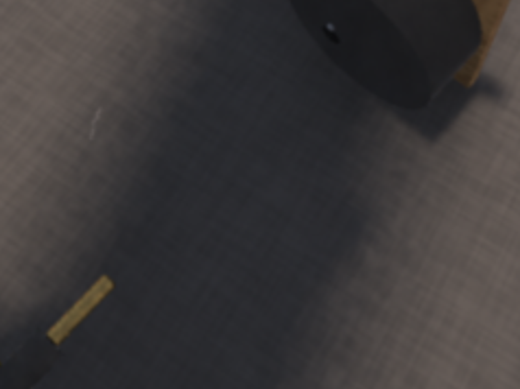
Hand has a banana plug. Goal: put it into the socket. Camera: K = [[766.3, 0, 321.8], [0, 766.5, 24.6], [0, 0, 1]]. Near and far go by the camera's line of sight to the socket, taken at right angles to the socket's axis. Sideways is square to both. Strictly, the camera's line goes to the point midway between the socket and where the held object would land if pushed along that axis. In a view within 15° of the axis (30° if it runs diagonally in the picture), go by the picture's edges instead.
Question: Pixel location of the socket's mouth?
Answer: (331, 35)
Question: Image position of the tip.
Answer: (111, 278)
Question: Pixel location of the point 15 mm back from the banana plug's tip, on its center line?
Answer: (61, 330)
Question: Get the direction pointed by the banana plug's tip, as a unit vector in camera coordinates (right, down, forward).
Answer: [0.64, -0.64, 0.44]
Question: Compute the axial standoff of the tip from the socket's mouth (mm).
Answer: 82.6
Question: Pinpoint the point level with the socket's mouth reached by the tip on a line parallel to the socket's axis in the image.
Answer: (344, 47)
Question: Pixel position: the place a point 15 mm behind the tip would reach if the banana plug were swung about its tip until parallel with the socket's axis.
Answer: (60, 329)
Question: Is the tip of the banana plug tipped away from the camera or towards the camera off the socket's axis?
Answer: away
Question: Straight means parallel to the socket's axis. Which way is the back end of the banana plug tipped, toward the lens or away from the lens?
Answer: Toward the lens
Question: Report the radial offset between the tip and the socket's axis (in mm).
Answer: 5.0
